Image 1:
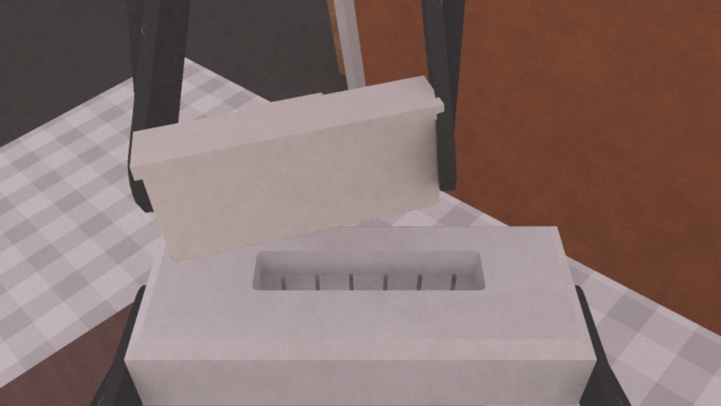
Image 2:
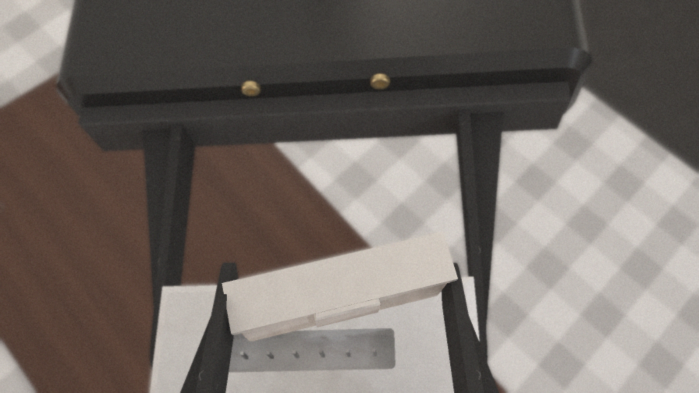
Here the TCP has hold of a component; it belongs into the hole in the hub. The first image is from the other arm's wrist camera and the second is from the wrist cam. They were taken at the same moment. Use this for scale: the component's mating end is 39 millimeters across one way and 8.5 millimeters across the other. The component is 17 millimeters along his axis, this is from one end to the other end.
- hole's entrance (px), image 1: [368, 269]
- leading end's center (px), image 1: [305, 216]
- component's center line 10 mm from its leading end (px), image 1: [294, 160]
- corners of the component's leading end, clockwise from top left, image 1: [171, 227], [423, 174], [441, 205], [171, 264]
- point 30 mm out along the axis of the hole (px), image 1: [370, 130]
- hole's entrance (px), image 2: [306, 350]
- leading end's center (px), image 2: [340, 297]
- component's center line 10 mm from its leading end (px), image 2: [340, 288]
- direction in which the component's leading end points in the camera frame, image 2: [-0.01, 0.33, 0.94]
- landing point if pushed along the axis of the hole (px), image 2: [348, 321]
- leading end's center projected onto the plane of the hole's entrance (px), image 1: [311, 298]
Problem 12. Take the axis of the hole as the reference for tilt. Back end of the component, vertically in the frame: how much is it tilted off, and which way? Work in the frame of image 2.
6°, down
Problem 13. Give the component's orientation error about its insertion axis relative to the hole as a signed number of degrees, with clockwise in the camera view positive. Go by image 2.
-13°
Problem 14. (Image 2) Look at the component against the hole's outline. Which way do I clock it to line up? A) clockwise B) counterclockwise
A
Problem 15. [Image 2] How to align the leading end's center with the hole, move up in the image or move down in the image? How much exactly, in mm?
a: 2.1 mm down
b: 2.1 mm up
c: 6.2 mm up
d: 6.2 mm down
d
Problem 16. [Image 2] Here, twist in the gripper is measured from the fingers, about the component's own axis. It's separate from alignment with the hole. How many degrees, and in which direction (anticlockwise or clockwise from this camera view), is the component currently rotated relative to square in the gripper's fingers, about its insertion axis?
14°, anticlockwise
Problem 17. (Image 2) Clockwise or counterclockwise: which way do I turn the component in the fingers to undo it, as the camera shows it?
clockwise
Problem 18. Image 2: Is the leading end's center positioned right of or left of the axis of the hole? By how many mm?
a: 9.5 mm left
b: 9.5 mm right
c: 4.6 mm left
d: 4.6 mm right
b
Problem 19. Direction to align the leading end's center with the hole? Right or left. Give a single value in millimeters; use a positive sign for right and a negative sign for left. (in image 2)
-9.5
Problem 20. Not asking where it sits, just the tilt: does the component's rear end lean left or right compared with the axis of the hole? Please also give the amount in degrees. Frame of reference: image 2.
6 degrees right
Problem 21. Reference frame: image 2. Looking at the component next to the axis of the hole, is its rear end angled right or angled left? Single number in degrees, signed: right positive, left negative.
6
